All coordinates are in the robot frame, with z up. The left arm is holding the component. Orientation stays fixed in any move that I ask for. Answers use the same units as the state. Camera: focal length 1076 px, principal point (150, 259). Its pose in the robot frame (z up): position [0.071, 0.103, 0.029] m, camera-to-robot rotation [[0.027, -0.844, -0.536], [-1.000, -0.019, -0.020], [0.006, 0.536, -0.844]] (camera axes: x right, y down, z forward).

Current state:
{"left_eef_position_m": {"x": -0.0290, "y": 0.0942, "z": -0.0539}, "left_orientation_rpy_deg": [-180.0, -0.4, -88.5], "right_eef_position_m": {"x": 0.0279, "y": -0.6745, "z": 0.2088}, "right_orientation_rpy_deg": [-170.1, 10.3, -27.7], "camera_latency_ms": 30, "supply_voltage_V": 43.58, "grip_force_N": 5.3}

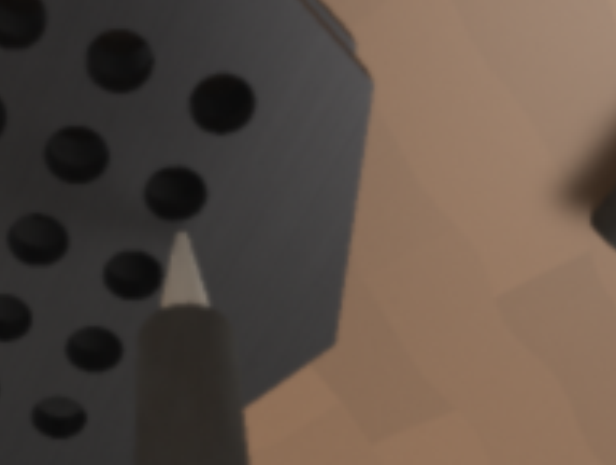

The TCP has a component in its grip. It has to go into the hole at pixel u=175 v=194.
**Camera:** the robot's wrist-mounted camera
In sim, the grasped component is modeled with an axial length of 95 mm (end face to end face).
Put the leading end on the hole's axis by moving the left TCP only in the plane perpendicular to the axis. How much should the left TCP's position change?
{"x": 0.0086, "y": 0.0014, "z": 0.0000}
